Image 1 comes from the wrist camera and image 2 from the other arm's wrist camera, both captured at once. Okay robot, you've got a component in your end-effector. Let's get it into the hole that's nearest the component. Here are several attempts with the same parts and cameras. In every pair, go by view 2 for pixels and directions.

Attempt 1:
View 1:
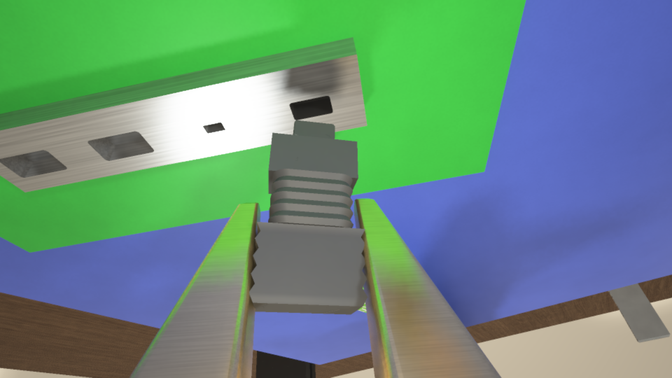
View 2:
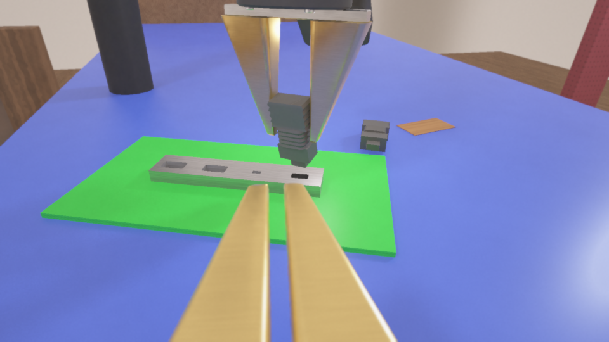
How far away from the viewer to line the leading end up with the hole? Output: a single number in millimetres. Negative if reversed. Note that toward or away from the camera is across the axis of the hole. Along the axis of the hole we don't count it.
0
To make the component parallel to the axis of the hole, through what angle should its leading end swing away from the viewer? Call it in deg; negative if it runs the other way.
-9
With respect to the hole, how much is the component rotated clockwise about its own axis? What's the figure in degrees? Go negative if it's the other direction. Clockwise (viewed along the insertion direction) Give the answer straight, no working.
+19
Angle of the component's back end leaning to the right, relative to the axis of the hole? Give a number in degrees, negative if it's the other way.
-8
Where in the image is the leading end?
(300, 164)
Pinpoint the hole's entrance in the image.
(299, 176)
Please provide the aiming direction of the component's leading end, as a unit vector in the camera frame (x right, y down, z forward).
[0.13, 0.77, 0.62]

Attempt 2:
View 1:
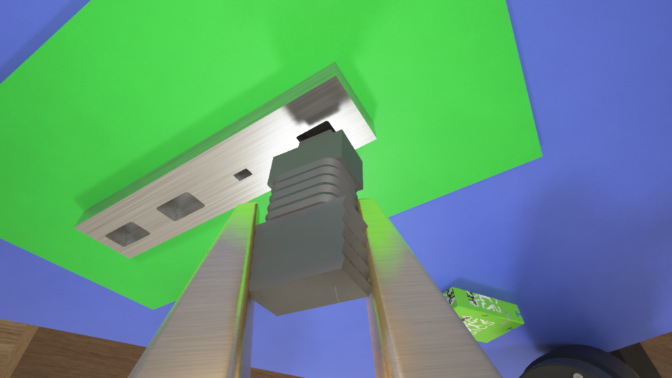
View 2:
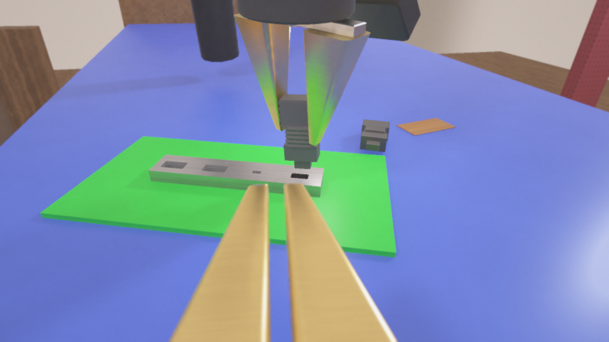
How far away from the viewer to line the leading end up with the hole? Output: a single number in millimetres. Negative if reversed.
-1
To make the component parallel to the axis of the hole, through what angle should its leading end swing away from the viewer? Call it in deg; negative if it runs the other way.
+1
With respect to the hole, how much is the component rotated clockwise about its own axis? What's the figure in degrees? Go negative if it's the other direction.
+3
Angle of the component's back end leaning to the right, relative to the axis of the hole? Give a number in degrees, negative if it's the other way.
-4
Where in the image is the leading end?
(303, 166)
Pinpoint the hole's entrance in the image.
(299, 176)
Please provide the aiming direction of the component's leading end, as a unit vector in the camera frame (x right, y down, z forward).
[0.04, 0.87, 0.49]

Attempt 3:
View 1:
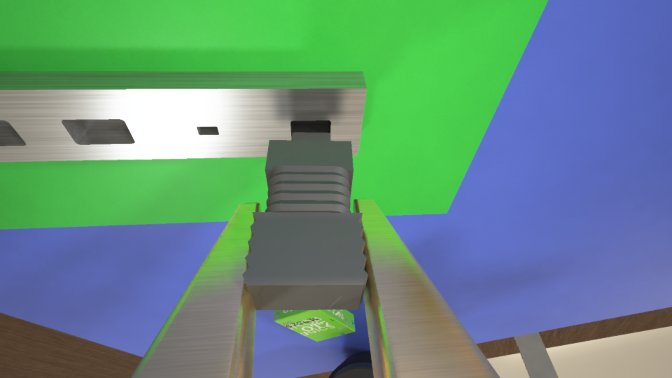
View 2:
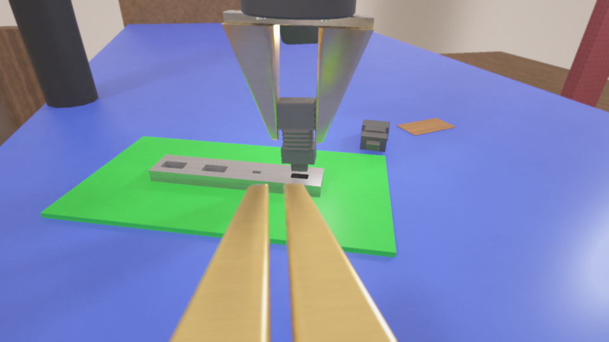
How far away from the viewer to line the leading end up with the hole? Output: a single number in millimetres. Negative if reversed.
0
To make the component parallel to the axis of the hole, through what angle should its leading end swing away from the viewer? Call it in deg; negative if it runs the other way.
+1
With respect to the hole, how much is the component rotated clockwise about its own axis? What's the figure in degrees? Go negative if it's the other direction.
0
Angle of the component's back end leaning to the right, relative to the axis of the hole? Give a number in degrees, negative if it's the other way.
-3
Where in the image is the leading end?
(299, 169)
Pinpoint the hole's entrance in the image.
(299, 176)
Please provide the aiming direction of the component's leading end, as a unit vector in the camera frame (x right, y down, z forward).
[0.04, 0.87, 0.49]

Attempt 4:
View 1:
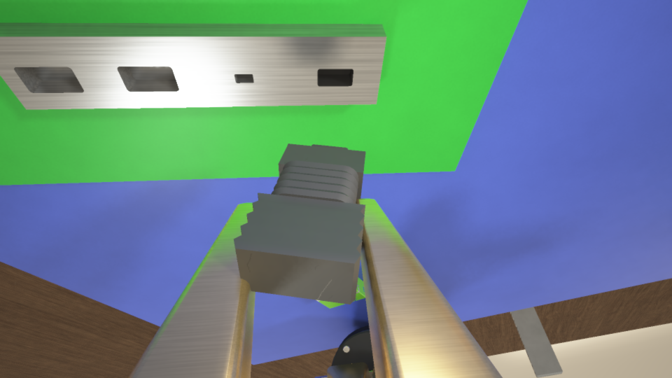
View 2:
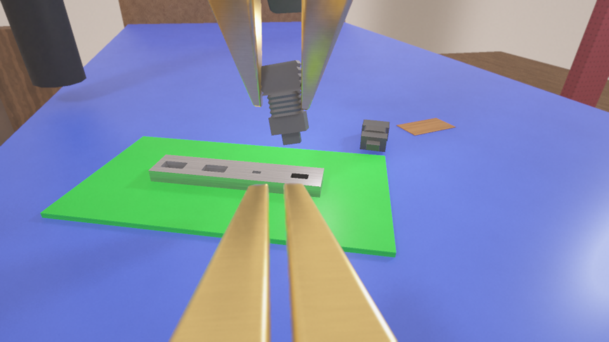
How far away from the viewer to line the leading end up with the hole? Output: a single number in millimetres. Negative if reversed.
+8
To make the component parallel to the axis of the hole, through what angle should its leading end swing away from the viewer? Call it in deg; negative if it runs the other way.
+15
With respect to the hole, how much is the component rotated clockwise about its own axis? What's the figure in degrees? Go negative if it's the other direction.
0
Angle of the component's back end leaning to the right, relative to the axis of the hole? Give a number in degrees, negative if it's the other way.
-10
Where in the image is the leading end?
(292, 143)
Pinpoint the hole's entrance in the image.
(299, 176)
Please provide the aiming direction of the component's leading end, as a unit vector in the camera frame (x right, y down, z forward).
[0.16, 0.95, 0.25]
